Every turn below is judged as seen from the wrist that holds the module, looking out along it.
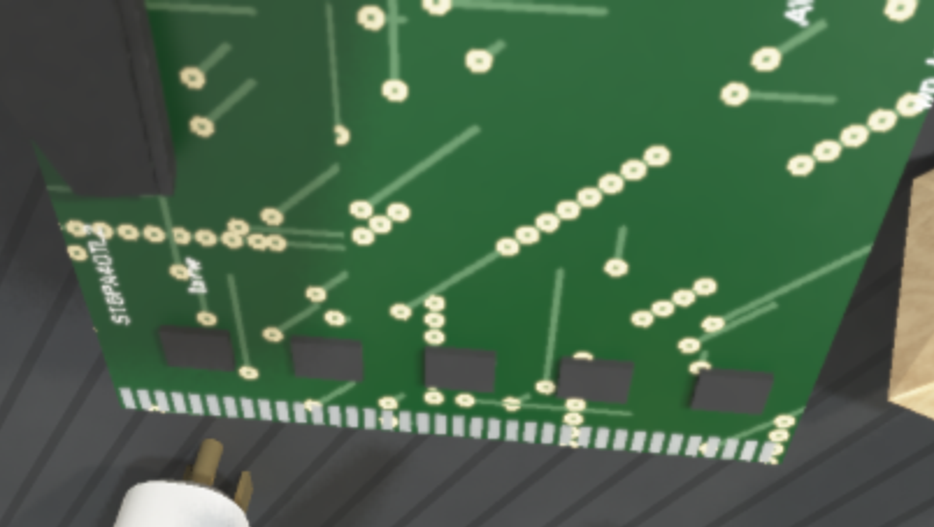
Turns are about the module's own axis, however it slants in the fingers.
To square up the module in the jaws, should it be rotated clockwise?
no

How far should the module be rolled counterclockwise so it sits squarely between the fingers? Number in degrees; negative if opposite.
+9
